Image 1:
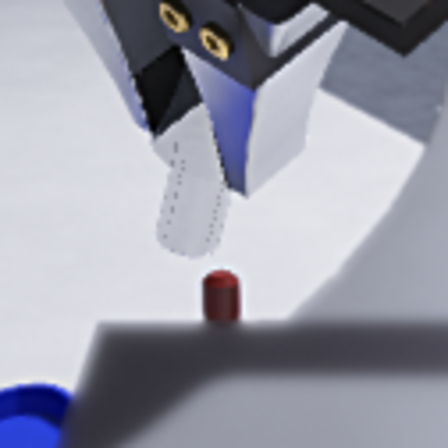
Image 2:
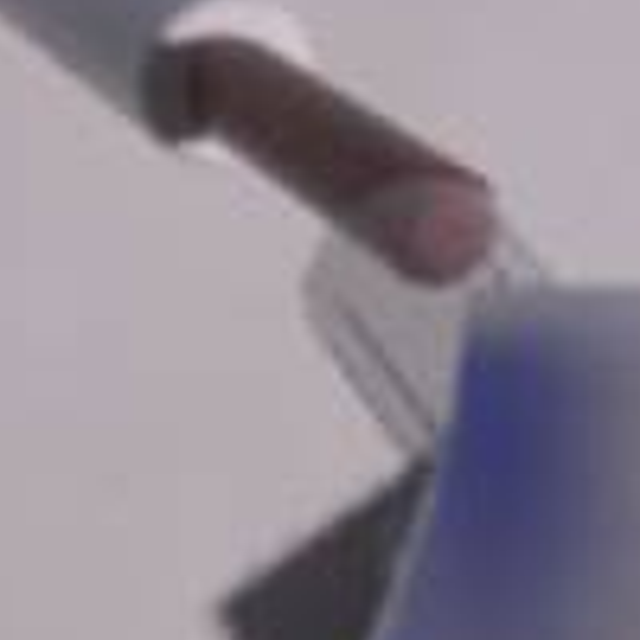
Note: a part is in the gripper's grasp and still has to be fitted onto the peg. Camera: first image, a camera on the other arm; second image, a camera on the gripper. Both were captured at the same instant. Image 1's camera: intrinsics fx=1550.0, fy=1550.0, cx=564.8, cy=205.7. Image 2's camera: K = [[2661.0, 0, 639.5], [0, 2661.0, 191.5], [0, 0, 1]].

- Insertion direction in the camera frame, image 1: [-0.03, 0.96, 0.29]
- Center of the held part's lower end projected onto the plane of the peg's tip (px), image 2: (348, 226)
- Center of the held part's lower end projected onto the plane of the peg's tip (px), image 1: (188, 278)
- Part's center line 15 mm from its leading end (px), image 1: (204, 170)
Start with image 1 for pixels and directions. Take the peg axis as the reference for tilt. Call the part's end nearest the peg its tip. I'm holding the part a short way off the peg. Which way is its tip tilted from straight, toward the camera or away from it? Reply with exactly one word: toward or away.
away
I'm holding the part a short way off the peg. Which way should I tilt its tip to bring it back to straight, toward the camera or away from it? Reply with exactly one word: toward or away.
toward
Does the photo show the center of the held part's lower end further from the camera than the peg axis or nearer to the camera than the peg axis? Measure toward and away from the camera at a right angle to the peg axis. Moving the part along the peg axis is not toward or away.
Nearer
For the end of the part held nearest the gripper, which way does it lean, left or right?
right
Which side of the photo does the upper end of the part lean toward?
The right.
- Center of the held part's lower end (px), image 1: (186, 240)
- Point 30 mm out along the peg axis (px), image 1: (215, 115)
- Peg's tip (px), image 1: (220, 273)
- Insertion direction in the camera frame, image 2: [-0.46, -0.26, 0.85]
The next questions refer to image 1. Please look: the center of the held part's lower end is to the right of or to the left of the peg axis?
Left
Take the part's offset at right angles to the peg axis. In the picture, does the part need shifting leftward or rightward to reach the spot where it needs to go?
It needs shifting rightward.
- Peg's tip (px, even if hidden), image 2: (451, 233)
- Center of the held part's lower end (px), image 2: (401, 264)
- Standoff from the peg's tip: 7.4 mm
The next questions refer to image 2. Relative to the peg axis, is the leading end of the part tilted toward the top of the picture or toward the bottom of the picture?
Up
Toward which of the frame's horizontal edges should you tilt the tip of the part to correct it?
Toward the bottom edge
